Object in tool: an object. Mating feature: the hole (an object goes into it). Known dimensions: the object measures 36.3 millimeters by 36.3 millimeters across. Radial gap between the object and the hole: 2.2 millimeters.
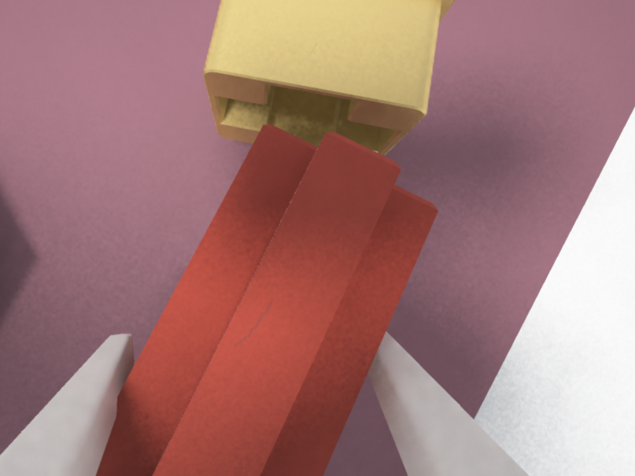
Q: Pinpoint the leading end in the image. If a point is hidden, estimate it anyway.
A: (344, 169)

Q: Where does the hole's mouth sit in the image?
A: (302, 127)

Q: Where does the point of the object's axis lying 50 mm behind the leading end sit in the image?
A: (229, 404)

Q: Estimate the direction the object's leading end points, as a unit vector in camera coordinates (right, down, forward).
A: [0.46, -0.87, 0.19]

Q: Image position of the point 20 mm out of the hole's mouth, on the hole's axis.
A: (286, 207)

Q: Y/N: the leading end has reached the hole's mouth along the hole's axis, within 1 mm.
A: no

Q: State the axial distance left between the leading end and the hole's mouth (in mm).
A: 12.4 mm

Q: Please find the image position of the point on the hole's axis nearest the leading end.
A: (292, 176)

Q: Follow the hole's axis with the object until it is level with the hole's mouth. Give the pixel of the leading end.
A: (353, 113)

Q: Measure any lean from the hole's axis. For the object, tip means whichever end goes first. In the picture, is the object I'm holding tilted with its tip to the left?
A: No

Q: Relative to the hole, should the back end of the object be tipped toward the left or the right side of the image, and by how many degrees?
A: Toward the right side, 15.5 degrees

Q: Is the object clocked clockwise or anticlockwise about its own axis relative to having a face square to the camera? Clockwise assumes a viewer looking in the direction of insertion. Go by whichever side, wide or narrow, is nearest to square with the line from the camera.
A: clockwise

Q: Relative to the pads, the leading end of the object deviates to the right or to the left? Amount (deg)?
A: right, 28.6 degrees

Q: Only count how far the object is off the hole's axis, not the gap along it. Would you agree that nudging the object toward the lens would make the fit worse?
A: Yes

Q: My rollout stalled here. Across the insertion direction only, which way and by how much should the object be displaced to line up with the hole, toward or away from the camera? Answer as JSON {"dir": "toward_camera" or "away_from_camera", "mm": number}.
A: {"dir": "away_from_camera", "mm": 13.6}
